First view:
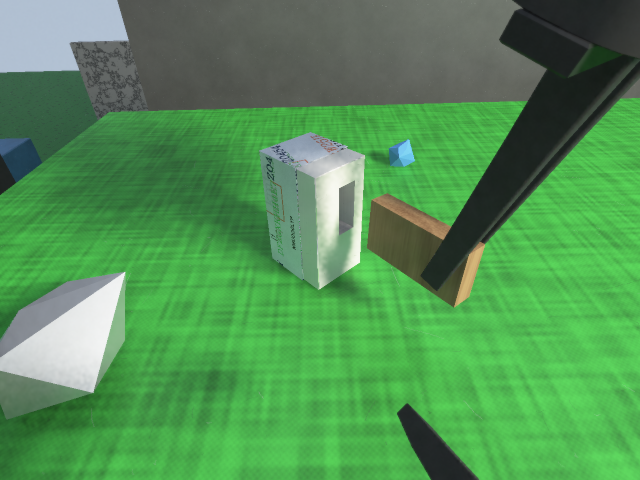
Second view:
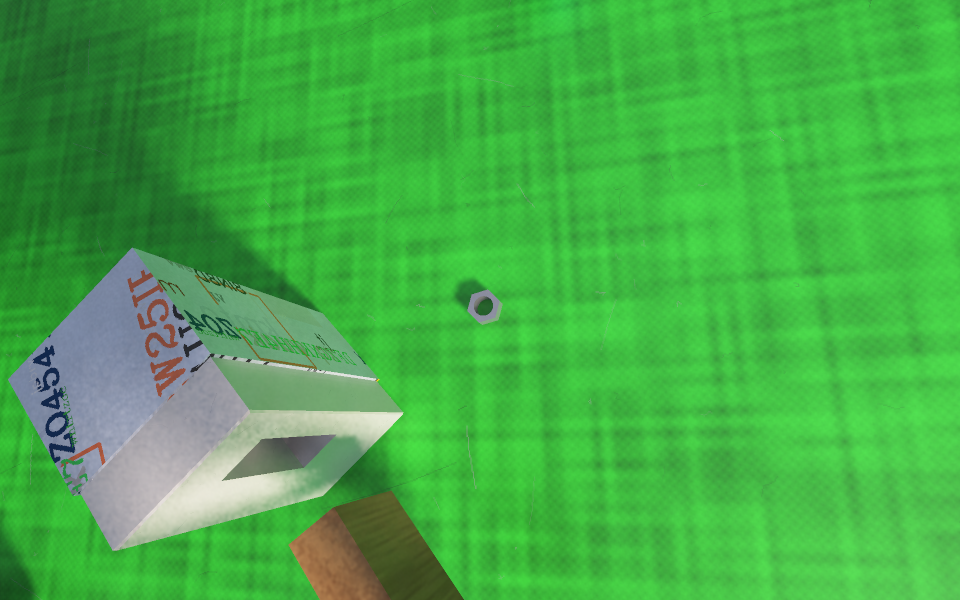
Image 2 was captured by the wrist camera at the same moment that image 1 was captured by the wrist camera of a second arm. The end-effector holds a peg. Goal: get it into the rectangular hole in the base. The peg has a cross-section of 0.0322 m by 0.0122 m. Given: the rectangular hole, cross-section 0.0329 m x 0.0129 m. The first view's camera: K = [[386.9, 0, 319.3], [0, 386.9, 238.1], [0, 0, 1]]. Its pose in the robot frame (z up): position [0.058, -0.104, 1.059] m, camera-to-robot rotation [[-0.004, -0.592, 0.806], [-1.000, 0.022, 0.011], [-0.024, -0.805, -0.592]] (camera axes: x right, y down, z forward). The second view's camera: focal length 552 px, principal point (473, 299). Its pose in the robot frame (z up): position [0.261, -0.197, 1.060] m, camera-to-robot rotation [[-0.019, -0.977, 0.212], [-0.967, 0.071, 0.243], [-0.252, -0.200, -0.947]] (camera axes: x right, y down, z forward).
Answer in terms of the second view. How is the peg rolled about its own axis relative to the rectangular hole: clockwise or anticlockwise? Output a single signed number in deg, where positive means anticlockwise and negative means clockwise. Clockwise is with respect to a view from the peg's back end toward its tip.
-2

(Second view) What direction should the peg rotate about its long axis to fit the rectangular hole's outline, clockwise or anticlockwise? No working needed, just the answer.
Anticlockwise

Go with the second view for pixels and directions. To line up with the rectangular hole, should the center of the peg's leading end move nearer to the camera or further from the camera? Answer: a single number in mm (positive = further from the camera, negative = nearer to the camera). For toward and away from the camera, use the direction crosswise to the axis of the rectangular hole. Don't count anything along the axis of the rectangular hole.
1

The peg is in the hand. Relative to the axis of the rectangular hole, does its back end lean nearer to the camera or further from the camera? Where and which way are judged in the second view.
Further

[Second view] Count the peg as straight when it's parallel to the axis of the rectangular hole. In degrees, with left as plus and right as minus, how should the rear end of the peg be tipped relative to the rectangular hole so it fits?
-5°

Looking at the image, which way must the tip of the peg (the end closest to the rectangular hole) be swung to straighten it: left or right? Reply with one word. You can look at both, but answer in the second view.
left
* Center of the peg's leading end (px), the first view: (376, 221)
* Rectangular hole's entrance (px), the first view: (346, 208)
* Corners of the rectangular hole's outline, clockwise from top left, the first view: (339, 188), (354, 180), (353, 227), (338, 235)
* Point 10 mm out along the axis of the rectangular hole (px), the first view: (359, 215)
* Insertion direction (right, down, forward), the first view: [-0.68, -0.42, 0.60]
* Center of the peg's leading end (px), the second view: (346, 514)
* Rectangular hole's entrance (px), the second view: (285, 455)
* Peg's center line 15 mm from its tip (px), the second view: (381, 571)
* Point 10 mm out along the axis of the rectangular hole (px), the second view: (309, 487)
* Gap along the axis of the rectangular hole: 21 mm
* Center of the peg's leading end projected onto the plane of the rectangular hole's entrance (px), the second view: (295, 446)
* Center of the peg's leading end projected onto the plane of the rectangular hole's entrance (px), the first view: (350, 207)

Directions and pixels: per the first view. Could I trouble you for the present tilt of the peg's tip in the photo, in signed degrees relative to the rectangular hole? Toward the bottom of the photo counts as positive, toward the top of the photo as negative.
-3°

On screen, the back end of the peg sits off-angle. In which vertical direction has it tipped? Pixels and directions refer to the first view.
Down
